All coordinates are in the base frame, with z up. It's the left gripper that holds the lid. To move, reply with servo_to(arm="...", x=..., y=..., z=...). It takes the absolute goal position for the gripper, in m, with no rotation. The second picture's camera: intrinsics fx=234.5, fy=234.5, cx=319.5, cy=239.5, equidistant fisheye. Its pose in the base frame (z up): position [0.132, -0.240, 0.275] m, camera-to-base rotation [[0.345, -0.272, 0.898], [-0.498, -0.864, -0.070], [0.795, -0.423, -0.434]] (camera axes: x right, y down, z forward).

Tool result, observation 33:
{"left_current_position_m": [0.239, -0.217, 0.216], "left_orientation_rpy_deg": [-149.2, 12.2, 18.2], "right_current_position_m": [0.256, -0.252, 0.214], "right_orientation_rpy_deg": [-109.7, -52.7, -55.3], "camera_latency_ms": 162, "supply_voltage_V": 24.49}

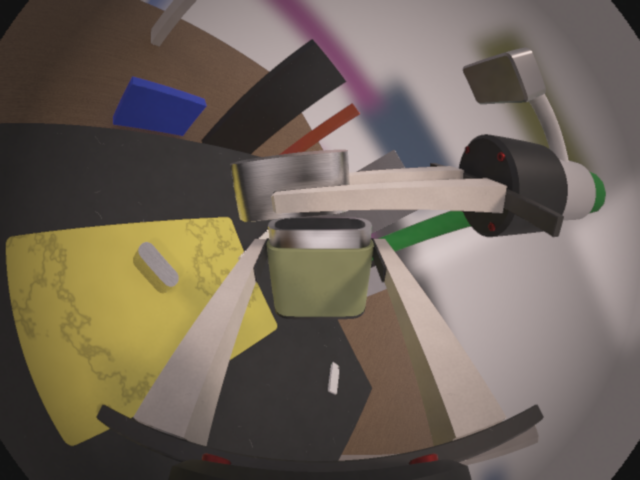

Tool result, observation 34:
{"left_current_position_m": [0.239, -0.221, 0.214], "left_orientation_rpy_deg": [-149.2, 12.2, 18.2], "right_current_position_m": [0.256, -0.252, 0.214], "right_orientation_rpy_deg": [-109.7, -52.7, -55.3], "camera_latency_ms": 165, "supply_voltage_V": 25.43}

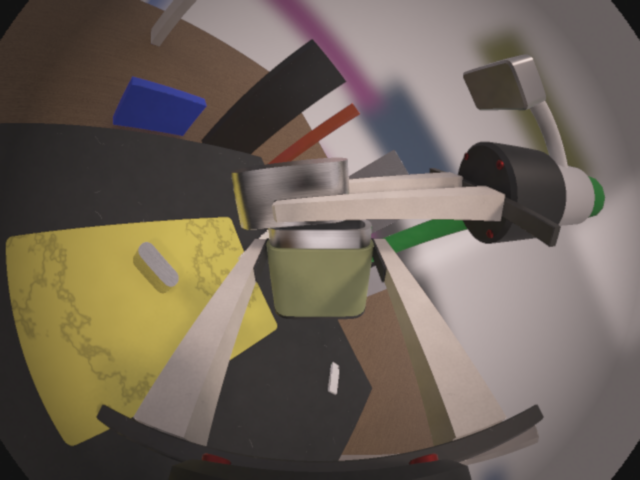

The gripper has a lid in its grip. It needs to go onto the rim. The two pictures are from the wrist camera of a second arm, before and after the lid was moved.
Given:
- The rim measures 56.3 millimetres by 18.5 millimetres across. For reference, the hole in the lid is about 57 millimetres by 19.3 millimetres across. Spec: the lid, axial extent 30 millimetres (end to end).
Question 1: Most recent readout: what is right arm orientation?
[-109.7, -52.7, -55.3]
